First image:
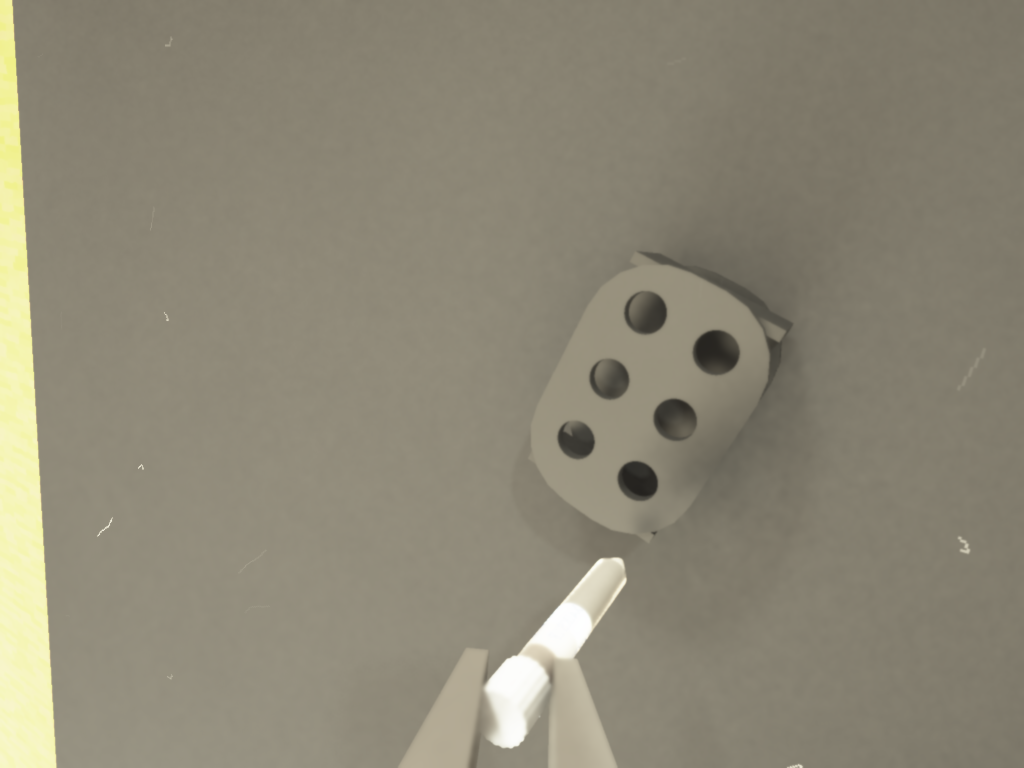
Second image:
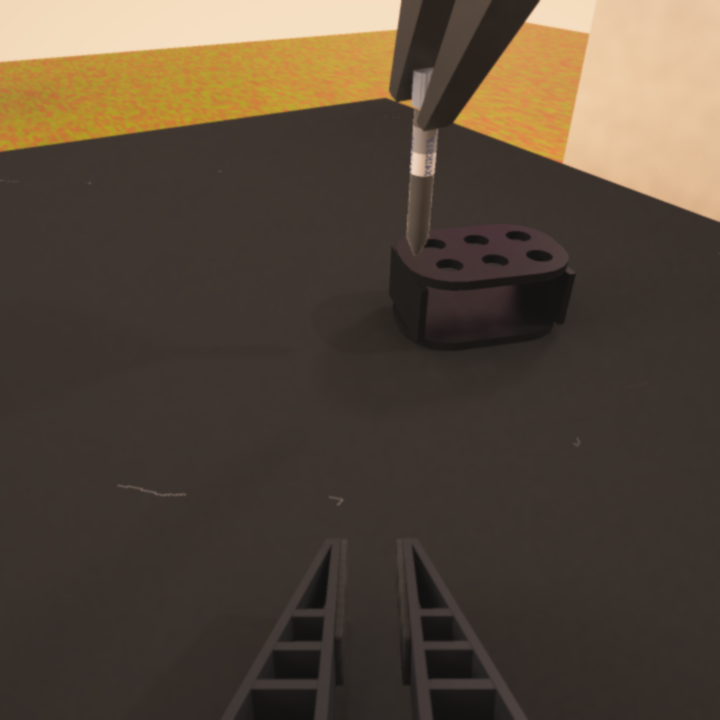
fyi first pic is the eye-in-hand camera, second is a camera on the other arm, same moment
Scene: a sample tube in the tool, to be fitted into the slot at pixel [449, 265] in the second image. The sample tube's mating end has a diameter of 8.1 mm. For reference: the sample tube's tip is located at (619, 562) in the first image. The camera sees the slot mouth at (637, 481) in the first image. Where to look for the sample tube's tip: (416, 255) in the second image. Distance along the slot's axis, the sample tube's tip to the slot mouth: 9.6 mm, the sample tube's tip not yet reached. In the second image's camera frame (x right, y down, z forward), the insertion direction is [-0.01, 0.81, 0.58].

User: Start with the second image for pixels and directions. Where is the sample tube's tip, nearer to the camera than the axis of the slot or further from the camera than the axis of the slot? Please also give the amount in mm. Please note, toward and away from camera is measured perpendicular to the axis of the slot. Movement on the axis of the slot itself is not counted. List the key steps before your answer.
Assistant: The second image: tip at (416, 255), slot at (449, 265)
The first image: tip at (619, 562), slot at (637, 481)
Let g be the gap along the axis, d the offset away from the second image's camera, and s the offset to the right in the second image
s ≈ -13.1 mm
In the second image it looks 2.5 mm out along the axis: 0.89 g + 0.45 d + 0.01 s = 2.5
In the first image it looks 10.7 mm across the axis (right is positive): -0.98 d + 0.18 s = 10.7
Solving: g = 9.7 mm, d = -13.3 mm
Final answer: Nearer, 13.3 mm

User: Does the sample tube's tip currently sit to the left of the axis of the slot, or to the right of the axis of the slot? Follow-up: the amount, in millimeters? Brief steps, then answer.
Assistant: Tip at (416, 255), slot at (449, 265)
Gap along the axis ≈ 9.6 mm
Pushed straight in, it lands at (414, 278)
Its miss has a component of 33.9 px to the left
Scale that way ≈ 2.59 px/mm
Offset = 33.9 / 2.59 = 13.1 mm
Final answer: Left, 13.1 mm
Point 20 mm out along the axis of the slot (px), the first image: (612, 506)
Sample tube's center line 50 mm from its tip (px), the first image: (533, 673)
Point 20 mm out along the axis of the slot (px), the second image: (454, 217)
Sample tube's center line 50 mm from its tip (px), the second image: (426, 114)
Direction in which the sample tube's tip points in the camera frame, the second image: [-0.01, 0.81, 0.58]
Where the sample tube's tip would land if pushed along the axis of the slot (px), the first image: (630, 547)
